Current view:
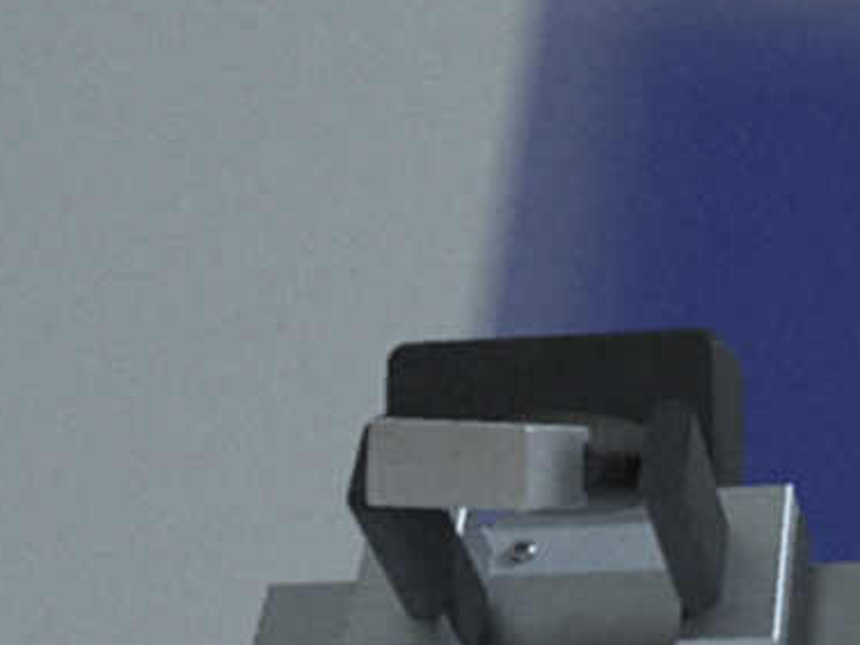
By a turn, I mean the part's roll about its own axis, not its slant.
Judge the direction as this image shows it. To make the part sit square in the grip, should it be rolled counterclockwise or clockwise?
counterclockwise
